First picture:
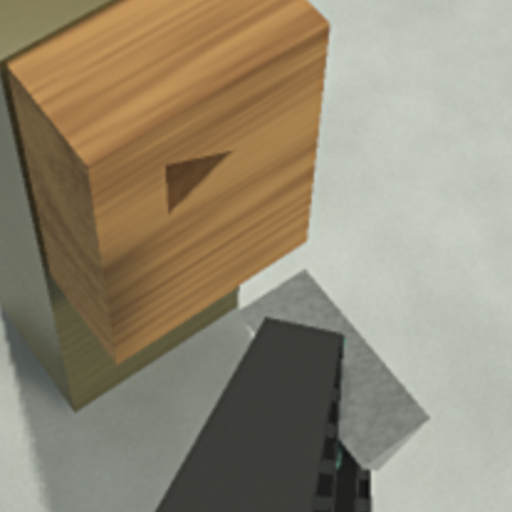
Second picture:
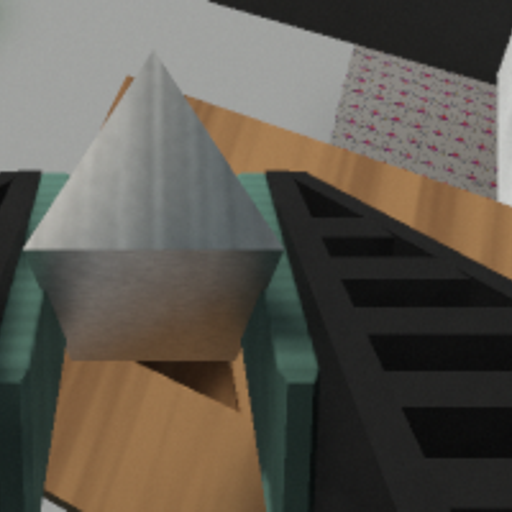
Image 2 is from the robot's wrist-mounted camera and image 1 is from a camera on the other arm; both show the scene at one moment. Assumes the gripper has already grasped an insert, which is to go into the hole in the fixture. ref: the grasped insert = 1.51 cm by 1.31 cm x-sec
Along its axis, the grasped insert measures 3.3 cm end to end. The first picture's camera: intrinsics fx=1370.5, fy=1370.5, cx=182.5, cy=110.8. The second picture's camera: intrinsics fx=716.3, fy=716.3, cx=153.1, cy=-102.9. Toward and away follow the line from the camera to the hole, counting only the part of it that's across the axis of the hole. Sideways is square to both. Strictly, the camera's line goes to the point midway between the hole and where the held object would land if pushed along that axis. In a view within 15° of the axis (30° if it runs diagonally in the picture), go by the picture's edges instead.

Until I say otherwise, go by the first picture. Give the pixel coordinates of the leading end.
(267, 301)

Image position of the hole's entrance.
(190, 177)

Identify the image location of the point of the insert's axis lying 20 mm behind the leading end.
(340, 391)

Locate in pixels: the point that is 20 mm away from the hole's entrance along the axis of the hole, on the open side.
(255, 255)

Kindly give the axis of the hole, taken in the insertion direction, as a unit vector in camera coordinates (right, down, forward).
[-0.57, -0.67, 0.48]

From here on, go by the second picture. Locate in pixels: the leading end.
(153, 306)

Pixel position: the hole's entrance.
(186, 336)

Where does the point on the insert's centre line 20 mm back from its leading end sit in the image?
(153, 240)

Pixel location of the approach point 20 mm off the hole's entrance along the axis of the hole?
(175, 292)

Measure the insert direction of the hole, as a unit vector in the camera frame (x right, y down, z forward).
[0.09, 0.68, 0.73]

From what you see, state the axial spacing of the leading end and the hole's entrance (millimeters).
28.5 mm

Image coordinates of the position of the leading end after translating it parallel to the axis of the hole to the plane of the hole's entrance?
(174, 367)

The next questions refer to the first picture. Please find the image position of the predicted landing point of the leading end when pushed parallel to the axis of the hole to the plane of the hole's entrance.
(173, 187)

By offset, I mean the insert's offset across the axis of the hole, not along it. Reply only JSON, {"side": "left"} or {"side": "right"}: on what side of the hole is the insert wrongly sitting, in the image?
{"side": "left"}

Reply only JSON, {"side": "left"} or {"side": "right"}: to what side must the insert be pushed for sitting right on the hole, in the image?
{"side": "right"}

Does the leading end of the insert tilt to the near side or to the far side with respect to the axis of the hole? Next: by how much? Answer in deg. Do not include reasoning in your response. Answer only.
Near side, 5.4°

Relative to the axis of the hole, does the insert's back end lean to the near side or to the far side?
Far side

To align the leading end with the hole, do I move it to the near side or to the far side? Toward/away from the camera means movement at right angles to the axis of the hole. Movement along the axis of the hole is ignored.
Far side

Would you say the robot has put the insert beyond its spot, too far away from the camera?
No

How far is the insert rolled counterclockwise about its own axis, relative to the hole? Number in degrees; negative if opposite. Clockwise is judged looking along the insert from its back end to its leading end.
+23.0

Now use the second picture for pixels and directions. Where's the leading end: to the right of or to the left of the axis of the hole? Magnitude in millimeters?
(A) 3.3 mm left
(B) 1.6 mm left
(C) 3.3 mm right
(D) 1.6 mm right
B

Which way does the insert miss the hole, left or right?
left
